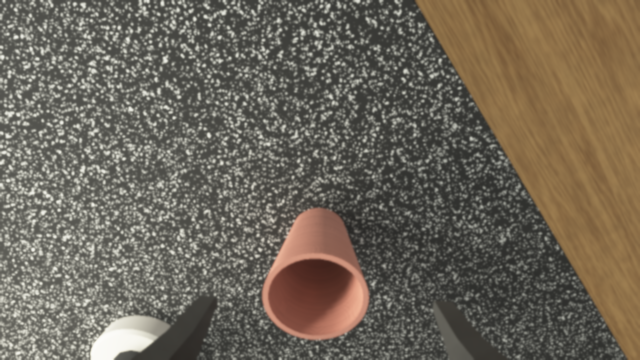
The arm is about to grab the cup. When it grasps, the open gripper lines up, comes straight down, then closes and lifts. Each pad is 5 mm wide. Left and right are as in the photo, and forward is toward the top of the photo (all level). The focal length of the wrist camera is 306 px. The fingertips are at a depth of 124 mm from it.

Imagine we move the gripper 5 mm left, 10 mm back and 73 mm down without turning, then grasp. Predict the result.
It slips out as the fingers close.
